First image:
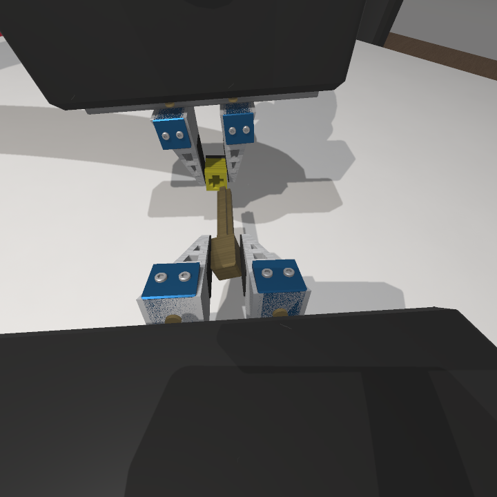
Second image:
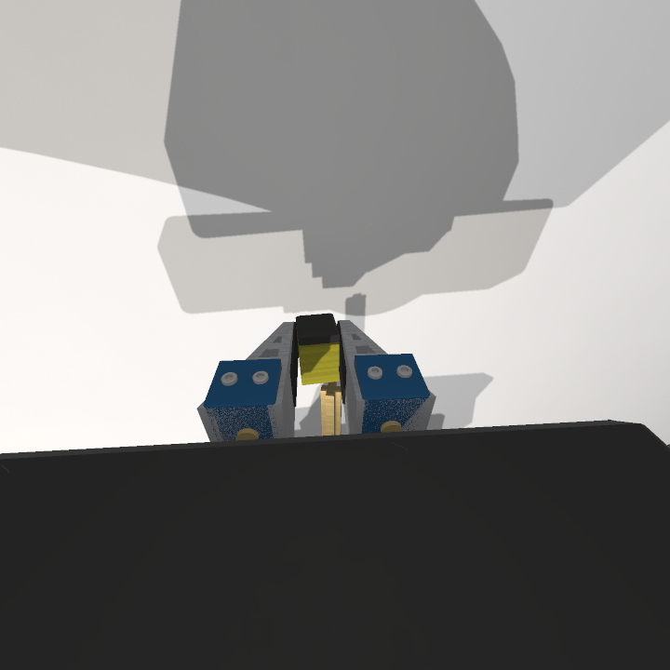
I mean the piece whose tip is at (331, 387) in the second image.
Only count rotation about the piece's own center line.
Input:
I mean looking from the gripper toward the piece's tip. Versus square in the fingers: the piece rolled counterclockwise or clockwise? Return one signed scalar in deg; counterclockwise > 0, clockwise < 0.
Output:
+17
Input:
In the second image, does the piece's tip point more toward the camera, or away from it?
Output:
toward
